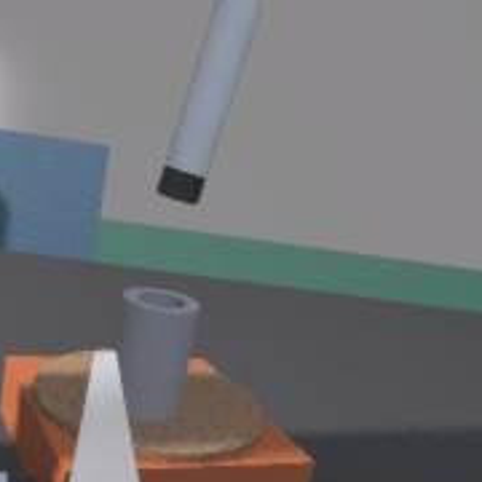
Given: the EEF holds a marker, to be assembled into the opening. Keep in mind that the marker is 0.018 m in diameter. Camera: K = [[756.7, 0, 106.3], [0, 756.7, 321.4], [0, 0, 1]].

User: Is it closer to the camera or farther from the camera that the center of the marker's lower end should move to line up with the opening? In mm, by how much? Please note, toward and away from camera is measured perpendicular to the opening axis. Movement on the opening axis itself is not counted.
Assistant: Unclear from this view: probably between 9 mm closer and 8 mm farther. A closer look or another angle would help.

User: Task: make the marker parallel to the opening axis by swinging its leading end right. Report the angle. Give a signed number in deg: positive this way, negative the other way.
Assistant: +8

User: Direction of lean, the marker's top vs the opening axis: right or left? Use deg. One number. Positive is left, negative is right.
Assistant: -8
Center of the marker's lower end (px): (176, 199)
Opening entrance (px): (161, 299)
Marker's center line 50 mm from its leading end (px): (216, 75)
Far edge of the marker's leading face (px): (176, 197)
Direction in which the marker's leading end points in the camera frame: [-0.29, 0.93, 0.24]
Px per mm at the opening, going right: 2.3
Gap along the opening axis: 44 mm
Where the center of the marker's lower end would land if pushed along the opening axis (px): (158, 300)
